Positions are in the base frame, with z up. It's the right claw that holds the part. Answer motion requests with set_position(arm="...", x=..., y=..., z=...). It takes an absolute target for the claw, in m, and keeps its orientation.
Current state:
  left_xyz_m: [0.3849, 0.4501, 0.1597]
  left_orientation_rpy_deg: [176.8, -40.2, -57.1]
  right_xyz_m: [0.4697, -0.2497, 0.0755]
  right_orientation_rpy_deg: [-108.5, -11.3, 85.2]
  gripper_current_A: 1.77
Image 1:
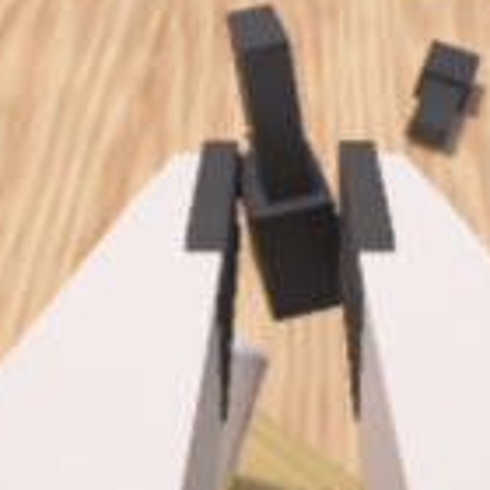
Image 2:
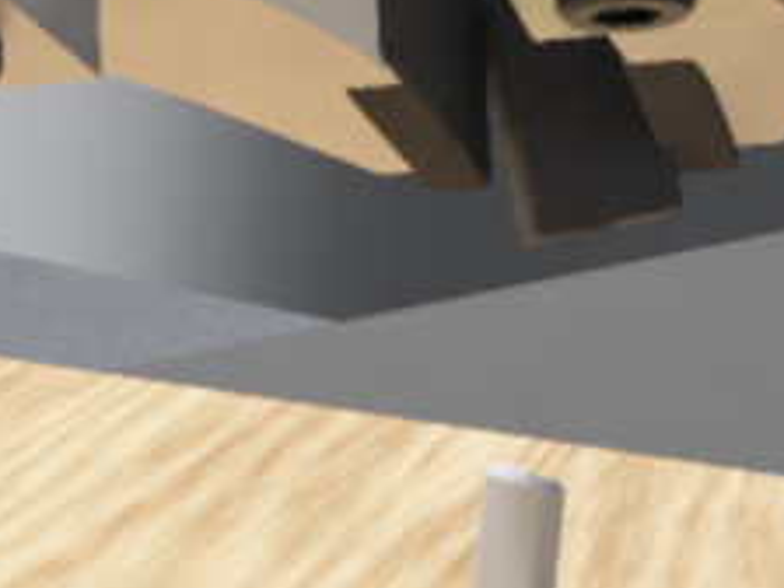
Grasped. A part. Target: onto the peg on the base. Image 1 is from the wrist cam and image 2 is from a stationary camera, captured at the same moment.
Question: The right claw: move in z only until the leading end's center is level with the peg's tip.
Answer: set_position(arm="right", x=0.4697, y=-0.2497, z=0.0563)

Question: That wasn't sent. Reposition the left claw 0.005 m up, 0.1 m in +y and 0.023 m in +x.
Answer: set_position(arm="left", x=0.4079, y=0.5501, z=0.1647)
